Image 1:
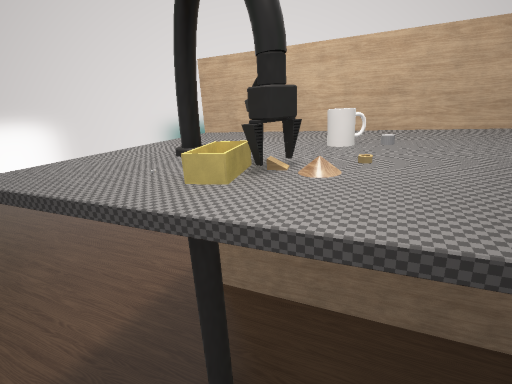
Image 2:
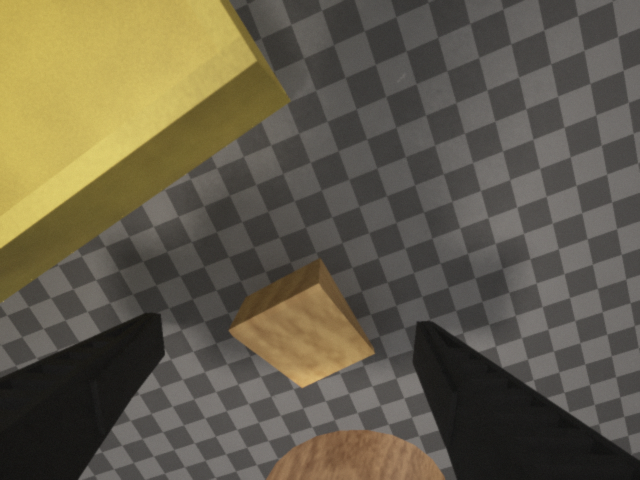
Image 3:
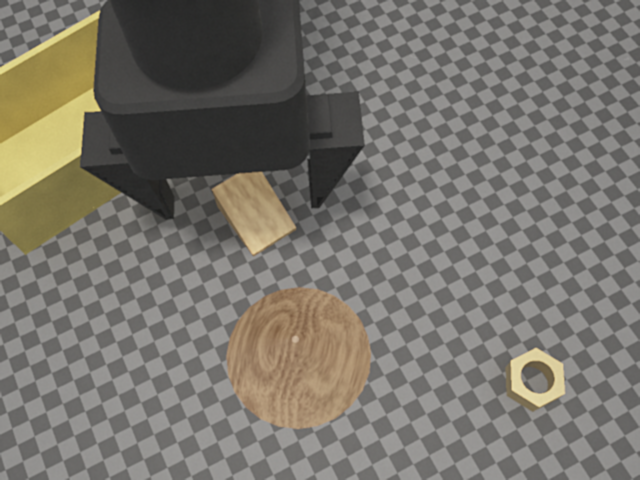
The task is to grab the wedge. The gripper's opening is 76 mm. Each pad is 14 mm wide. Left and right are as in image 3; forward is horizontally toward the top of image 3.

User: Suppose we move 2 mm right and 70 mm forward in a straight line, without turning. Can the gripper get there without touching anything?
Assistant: No
